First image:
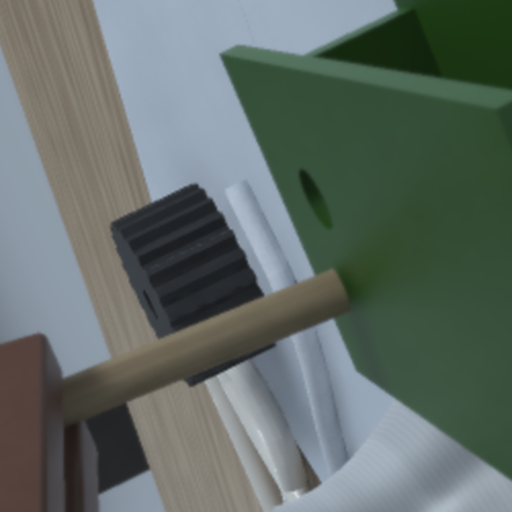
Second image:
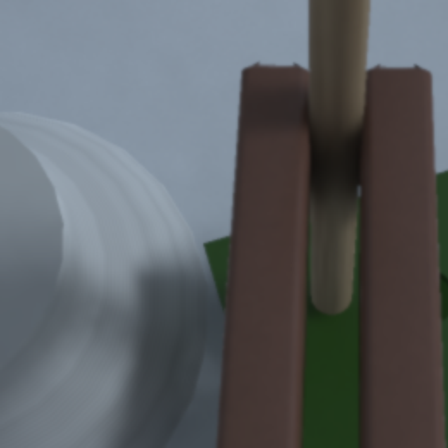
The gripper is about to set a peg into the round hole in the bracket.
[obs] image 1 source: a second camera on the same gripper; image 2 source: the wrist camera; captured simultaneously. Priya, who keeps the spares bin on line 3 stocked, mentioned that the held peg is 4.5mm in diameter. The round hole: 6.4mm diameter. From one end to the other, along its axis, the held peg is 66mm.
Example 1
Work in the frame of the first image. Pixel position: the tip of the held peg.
(341, 290)
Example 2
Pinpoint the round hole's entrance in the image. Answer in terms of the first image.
(315, 199)
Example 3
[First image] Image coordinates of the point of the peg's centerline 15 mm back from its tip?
(198, 348)
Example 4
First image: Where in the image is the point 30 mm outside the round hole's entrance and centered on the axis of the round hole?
(30, 337)
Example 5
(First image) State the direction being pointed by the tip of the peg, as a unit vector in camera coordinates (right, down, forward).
[0.92, -0.38, -0.05]
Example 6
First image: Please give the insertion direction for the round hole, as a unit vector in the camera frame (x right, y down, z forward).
[0.90, -0.43, 0.04]
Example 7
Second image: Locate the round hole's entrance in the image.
(427, 296)
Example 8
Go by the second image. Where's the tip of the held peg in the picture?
(331, 295)
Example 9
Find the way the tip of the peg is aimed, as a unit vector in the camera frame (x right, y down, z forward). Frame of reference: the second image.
[-0.01, 0.41, 0.91]
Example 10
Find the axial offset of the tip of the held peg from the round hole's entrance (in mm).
0.4
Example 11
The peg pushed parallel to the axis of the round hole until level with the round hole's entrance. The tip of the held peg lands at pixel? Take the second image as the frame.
(331, 296)
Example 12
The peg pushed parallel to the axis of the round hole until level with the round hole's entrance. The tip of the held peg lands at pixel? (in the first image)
(345, 288)
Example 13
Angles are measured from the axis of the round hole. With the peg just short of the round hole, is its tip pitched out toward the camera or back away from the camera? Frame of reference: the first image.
Out toward the camera
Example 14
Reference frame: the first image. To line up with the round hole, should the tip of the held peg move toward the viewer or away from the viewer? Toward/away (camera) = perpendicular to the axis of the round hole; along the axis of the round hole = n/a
Toward
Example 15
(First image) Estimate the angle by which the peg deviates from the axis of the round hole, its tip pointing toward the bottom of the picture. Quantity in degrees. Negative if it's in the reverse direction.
4
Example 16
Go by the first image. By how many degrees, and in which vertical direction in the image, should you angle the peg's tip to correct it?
4° up
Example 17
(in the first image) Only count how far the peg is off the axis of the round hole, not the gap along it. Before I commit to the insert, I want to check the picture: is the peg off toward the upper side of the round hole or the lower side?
It's off toward the lower side in the picture.
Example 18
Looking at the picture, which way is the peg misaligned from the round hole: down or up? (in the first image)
Down
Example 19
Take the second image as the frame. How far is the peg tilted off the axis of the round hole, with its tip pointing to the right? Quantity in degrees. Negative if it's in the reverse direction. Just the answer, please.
0
